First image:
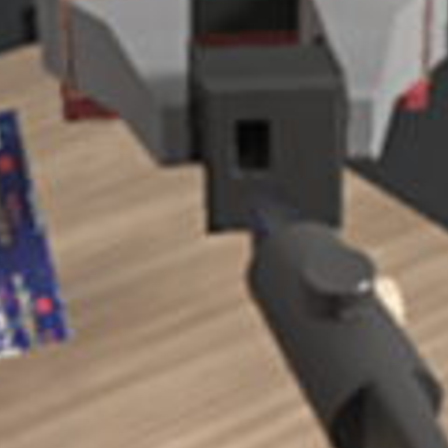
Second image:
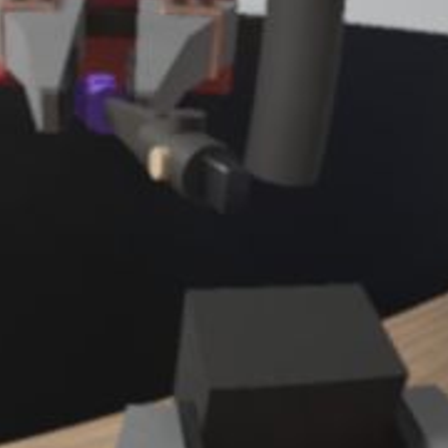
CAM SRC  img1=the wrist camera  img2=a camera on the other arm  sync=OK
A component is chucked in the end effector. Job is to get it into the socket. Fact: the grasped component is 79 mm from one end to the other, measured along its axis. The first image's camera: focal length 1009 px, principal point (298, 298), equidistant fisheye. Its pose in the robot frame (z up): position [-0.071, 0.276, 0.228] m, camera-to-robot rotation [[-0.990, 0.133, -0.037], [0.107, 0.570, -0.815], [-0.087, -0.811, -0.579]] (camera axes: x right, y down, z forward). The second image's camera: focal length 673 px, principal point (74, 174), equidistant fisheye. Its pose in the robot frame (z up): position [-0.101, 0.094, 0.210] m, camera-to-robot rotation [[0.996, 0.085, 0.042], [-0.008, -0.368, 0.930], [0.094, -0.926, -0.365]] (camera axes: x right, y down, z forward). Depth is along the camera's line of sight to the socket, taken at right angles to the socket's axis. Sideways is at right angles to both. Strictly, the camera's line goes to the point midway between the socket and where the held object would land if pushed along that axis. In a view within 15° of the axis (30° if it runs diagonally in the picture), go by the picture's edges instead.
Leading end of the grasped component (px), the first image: (266, 219)
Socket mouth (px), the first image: (252, 147)
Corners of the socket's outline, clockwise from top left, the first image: (233, 121), (269, 120), (270, 172), (235, 174)
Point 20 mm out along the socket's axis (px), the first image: (262, 211)
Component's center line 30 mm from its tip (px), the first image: (384, 414)
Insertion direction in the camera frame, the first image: [-0.10, -0.50, 0.86]
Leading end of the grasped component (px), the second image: (237, 192)
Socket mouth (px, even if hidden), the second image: (284, 345)
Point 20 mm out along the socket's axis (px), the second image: (248, 253)
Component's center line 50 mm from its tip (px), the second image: (127, 122)
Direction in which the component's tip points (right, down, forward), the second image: [0.26, 0.28, -0.92]
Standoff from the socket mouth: 30.5 mm
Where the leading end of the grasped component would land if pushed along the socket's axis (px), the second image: (292, 318)
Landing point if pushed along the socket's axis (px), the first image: (250, 119)
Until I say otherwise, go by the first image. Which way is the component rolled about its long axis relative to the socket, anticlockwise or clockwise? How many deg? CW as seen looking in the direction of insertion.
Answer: Anticlockwise, 4°
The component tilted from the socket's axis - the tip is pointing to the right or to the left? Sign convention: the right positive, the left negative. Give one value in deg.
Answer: -14
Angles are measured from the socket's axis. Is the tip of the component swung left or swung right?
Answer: It's swung left.
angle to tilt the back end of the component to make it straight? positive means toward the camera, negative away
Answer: +11°
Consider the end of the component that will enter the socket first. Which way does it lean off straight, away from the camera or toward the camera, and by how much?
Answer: Toward the camera, 11°
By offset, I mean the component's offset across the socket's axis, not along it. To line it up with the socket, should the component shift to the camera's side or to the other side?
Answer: the other side
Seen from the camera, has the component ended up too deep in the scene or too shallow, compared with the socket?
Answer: Too shallow
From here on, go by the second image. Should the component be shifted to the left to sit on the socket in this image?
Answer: Yes
